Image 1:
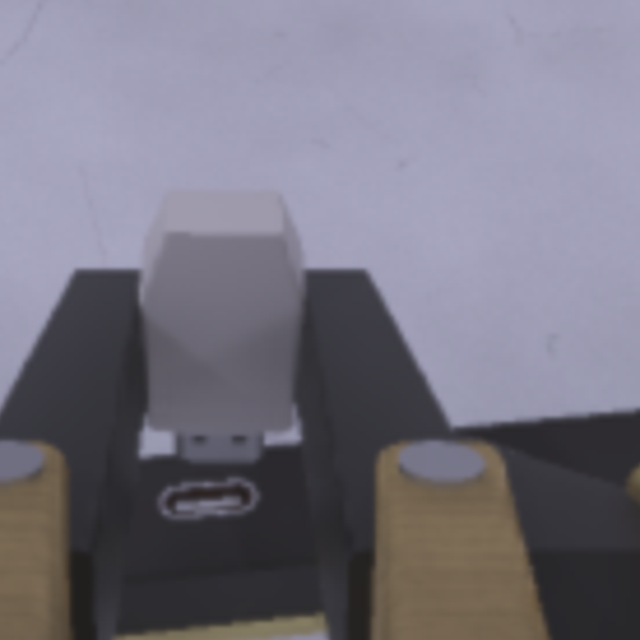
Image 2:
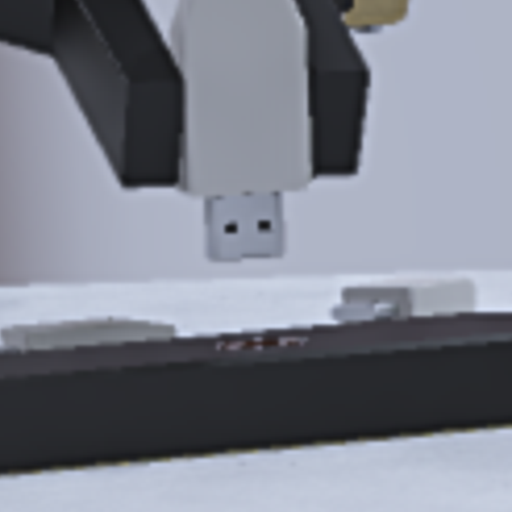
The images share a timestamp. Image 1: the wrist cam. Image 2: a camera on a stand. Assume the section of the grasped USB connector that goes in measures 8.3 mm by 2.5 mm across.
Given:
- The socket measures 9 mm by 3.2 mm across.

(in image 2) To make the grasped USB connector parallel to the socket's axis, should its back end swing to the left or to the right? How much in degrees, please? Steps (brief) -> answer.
Leading end at (246, 257)
20 mm back along its center line: (237, 68)
If it were straight, that would be at (239, 68)
The difference has a component of 2.7 px to the left
At about 9.84 px/mm, that's 2.7 / 9.84 = 0.3 mm
Its back end leans asin(0.3 / 20) = 1° that way, so its leading end points to the right
So: right, 1 deg

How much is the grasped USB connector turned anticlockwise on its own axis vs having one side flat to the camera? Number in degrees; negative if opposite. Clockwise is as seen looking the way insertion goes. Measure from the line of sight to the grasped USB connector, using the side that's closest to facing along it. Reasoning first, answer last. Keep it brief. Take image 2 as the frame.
Across its leading end, its midline runs from (207, 260) to (284, 254)
Square to the camera, that would run from (206, 259) to (286, 255)
So it's rolled about 14° anticlockwise
So: 14

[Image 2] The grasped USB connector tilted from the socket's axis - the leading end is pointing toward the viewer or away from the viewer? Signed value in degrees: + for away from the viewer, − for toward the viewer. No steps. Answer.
-1

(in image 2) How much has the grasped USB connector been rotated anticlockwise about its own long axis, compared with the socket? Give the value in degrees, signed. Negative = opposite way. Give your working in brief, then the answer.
Across its leading end, its midline runs from (207, 260) to (284, 254)
Matched to the socket, that would run from (209, 260) to (282, 254)
So it's rolled about 7° clockwise
So: -7

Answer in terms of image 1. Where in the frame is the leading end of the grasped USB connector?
(218, 451)

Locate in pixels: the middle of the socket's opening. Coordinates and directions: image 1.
(208, 499)

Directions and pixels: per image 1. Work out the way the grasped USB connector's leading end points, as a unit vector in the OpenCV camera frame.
[-0.01, 0.70, 0.72]

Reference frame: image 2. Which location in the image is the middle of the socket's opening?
(261, 343)

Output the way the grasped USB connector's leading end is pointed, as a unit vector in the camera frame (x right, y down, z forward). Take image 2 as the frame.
[0.07, 0.99, 0.10]

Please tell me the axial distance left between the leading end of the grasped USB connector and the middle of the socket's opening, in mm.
9.1 mm

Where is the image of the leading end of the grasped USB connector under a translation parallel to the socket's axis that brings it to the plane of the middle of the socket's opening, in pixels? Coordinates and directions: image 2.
(248, 342)

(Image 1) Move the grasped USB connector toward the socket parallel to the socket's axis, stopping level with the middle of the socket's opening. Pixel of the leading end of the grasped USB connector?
(218, 509)

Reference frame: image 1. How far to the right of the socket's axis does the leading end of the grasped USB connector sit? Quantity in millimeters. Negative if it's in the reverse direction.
1.0
